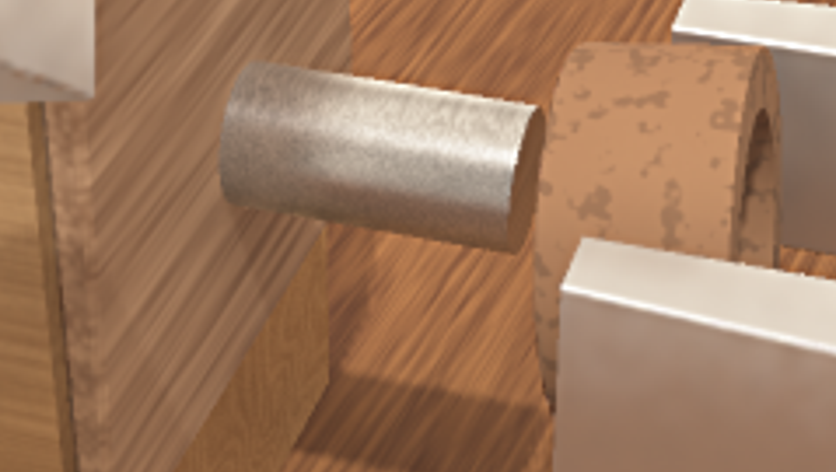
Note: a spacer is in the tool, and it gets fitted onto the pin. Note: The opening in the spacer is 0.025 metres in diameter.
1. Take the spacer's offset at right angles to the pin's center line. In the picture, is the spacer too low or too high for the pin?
It's too low in the picture.
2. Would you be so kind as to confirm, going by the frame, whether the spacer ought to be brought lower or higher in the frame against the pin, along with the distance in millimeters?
Higher, 4.3 mm
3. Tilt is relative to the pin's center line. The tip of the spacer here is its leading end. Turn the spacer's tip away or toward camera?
toward
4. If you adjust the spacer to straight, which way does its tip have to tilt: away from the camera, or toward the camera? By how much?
Toward the camera, 2 degrees
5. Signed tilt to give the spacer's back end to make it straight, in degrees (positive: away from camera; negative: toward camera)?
+2°
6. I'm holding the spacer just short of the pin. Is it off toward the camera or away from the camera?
It's off away from the camera.
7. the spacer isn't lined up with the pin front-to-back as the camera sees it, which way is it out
back, away from the camera
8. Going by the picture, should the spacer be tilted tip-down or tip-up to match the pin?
tip-up
